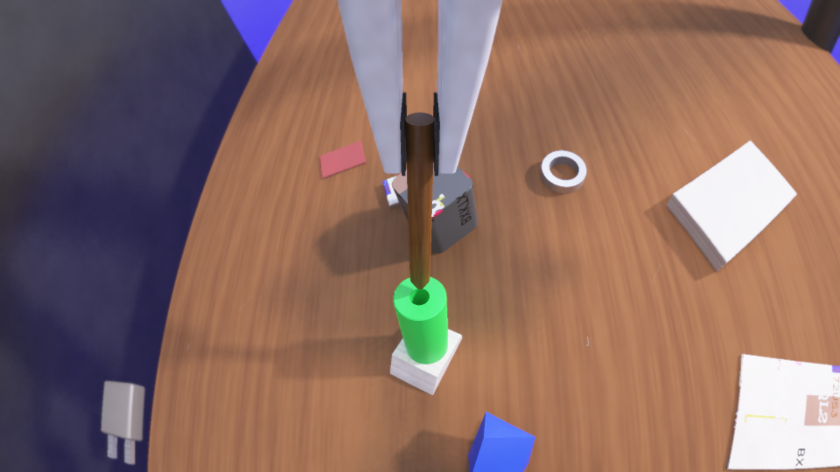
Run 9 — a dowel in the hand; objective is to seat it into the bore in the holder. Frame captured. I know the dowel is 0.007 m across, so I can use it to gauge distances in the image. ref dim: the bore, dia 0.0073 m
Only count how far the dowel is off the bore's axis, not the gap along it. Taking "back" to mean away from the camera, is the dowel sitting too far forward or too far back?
too far back
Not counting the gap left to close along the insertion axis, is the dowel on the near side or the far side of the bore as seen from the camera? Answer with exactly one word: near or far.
far
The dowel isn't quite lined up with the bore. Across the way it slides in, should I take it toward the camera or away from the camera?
toward
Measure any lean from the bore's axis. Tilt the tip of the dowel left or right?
Right
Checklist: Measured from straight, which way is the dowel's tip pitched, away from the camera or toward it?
The tip is pitched 2.3° toward the camera.
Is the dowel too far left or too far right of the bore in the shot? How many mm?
Right, 0.7 mm
